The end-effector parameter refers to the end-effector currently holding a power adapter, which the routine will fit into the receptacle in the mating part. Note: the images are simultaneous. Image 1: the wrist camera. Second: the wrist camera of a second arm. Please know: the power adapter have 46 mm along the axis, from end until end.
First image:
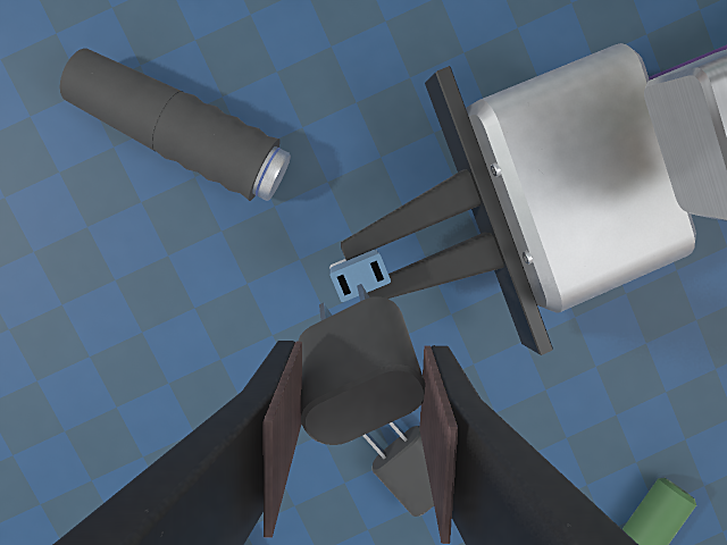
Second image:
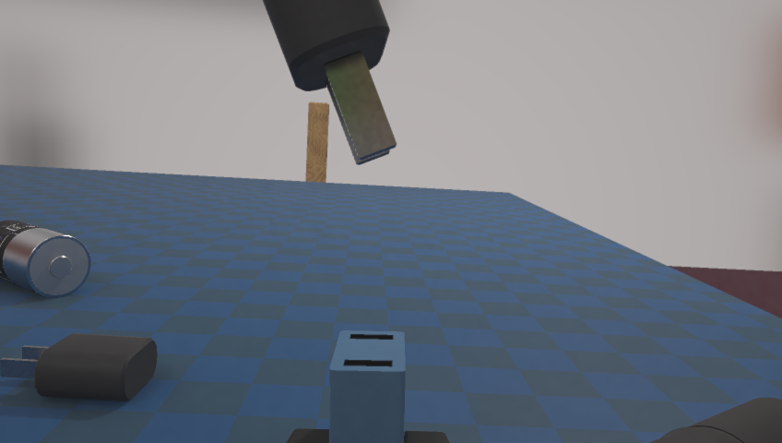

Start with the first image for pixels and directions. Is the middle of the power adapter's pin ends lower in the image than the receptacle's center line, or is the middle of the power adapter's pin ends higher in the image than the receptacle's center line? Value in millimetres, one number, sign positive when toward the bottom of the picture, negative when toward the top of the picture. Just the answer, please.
2.2
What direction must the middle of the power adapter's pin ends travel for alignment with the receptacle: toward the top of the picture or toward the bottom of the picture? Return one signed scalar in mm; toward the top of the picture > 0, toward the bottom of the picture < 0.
2.2
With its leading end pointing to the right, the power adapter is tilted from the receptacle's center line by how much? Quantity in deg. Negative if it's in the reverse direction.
-4.3
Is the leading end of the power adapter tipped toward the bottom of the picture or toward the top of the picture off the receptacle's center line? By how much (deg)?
21.7° up
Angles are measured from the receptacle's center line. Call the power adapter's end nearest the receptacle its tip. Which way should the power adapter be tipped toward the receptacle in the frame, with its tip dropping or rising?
dropping
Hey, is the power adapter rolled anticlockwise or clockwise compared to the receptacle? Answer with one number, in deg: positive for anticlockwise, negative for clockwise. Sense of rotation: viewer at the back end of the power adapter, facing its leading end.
6.7
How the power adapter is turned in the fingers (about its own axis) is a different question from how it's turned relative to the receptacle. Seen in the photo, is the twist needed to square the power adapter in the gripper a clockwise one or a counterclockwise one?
It's a clockwise twist.
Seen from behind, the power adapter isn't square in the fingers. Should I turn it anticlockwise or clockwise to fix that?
clockwise
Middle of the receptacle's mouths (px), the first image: (360, 278)
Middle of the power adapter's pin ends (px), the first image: (344, 301)
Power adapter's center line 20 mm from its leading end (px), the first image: (352, 341)
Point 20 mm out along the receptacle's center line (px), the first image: (363, 287)
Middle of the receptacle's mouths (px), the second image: (370, 349)
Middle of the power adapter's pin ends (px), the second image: (376, 156)
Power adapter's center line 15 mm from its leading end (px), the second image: (343, 71)
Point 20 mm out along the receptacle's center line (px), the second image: (371, 227)
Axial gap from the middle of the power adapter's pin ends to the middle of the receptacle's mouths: 30.8 mm
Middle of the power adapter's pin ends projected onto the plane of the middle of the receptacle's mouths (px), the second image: (373, 336)
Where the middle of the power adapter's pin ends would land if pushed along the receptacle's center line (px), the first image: (342, 284)
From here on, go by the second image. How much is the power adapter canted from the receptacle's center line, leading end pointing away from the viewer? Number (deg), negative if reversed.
-5.2
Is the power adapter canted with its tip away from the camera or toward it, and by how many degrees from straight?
Tip toward the camera, 5.2°
